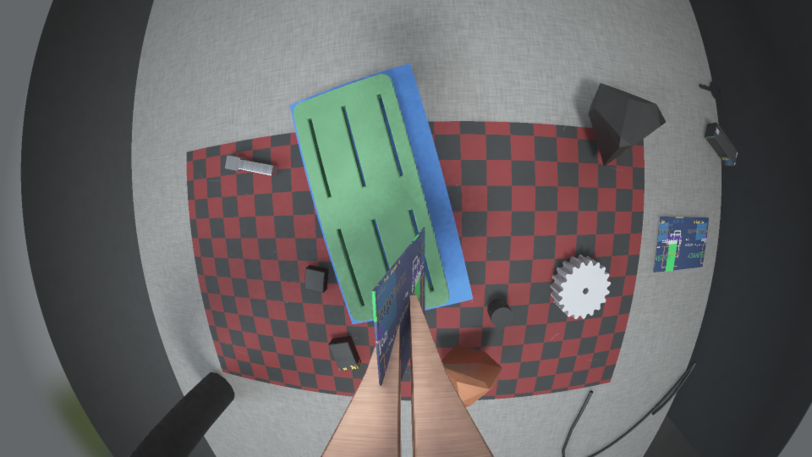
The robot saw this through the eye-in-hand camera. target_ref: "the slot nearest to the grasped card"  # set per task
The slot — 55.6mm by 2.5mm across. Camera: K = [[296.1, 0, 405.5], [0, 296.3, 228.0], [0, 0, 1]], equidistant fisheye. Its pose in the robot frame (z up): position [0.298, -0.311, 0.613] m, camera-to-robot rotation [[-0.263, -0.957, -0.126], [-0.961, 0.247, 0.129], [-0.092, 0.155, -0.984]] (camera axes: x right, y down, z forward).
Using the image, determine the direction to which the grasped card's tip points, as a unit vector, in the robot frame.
[0.02, -0.14, -0.99]

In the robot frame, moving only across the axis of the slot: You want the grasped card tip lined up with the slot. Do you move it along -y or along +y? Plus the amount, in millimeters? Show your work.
Move right ≈ -2.5 mm, along [-0.26, -0.96, 0.00]
Move down in the image ≈ -7.3 mm, along [-0.96, 0.26, 0.00]
y: -2.5 × -0.96 + -7.3 × 0.26 = 0.5 mm
Answer: +y, 0.5 mm

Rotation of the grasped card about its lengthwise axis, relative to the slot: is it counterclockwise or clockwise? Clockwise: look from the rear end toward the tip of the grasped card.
Clockwise

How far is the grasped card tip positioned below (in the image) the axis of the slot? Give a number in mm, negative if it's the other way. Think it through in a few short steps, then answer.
Tip at [424, 273], slot at [421, 251]
Gap along the axis ≈ 22.7 mm
Pushed straight in, it lands at [425, 262]
Its miss has a component of 11.0 px down in the image
Scale that way ≈ 1.51 px/mm
Offset = 11.0 / 1.51 = 7.3 mm
Answer: 7.3

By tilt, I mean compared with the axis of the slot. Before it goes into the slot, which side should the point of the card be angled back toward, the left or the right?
It should be angled back toward the left.

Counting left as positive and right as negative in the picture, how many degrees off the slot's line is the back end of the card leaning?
7°

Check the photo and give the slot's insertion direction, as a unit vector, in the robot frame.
[0.00, 0.00, -1.00]

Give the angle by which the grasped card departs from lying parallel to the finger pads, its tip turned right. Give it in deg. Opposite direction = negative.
13

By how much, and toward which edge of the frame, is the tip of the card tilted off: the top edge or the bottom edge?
3° toward the top edge

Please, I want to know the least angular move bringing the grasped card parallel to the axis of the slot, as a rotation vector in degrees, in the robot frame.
[8, 1, 0]

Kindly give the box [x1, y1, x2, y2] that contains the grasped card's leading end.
[423, 229, 425, 313]

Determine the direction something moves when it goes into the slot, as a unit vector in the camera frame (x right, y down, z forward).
[0.09, -0.16, 0.98]
